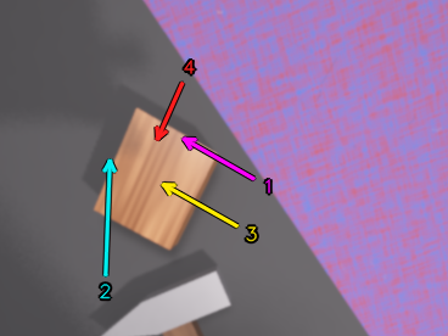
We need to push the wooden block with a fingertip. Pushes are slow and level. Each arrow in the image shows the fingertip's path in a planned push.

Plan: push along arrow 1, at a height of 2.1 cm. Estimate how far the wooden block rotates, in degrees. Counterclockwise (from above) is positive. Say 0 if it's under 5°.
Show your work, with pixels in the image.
The push goes from [253, 178] to [184, 139].
In the image, it goes mostly left.
The center of mass is at [159, 182].
The push's line passes above the center of mass.
Pushing left, above the center of mass, turns it counterclockwise.
Answer: 30
